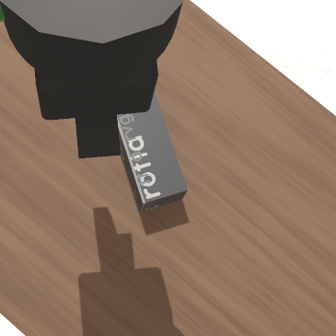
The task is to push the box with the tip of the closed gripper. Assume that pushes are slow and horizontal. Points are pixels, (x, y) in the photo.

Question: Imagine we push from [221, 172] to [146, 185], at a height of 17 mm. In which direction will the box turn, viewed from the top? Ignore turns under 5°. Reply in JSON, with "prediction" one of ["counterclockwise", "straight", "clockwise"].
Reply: {"prediction": "clockwise"}
